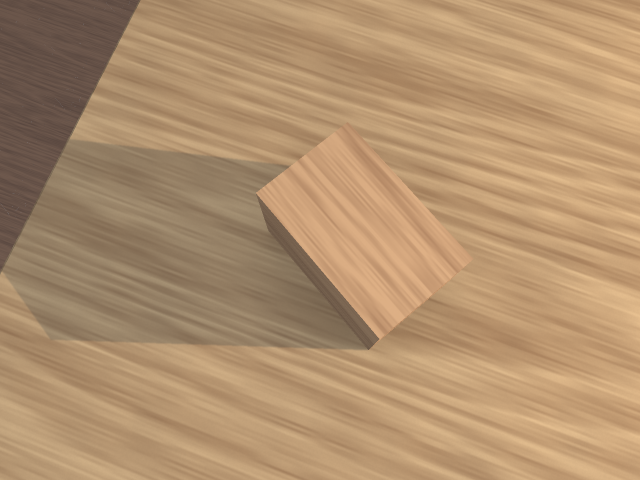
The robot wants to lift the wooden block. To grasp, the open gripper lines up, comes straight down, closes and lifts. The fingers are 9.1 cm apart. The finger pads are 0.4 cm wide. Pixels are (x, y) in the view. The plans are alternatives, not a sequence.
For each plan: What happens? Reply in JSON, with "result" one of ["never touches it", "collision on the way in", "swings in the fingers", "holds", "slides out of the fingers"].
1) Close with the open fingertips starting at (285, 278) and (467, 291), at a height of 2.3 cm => {"result": "slides out of the fingers"}
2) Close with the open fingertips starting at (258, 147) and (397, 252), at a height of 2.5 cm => {"result": "collision on the way in"}
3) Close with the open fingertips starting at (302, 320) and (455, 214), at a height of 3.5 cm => {"result": "holds"}
